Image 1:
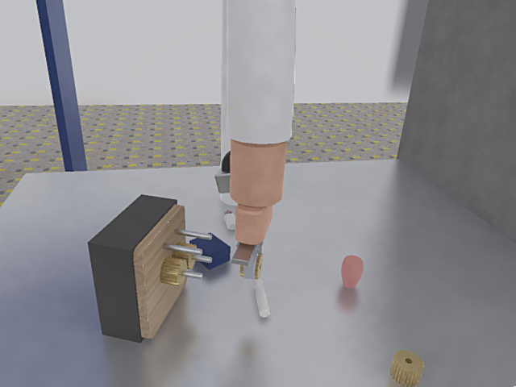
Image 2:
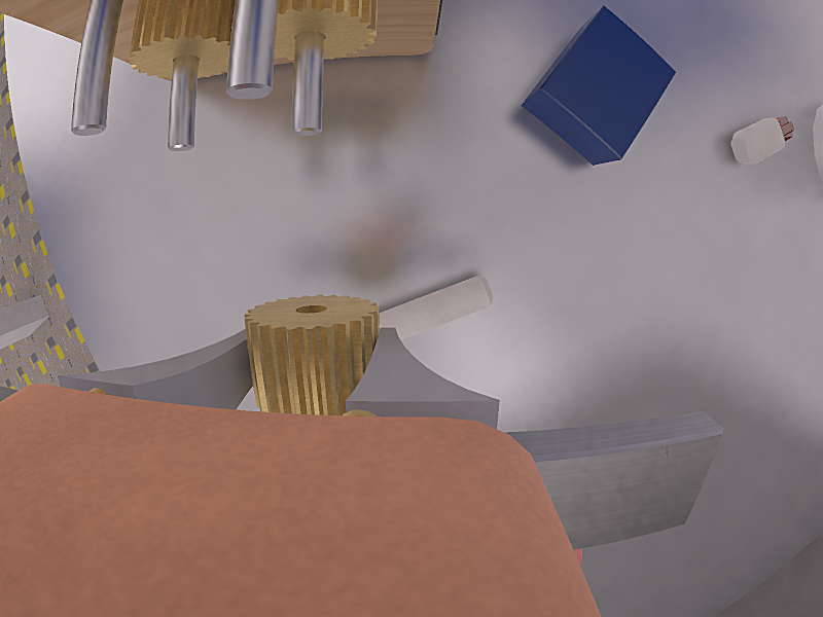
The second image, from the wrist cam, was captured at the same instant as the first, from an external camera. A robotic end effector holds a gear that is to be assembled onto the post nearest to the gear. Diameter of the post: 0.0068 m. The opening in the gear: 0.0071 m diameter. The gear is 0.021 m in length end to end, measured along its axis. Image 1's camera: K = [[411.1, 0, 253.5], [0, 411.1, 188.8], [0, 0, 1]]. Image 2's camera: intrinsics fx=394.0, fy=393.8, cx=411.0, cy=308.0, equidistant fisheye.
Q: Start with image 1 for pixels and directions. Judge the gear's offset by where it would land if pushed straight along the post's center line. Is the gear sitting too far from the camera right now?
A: No

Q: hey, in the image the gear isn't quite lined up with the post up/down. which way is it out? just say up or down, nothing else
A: up

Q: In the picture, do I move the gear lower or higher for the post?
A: Move it lower in the picture.
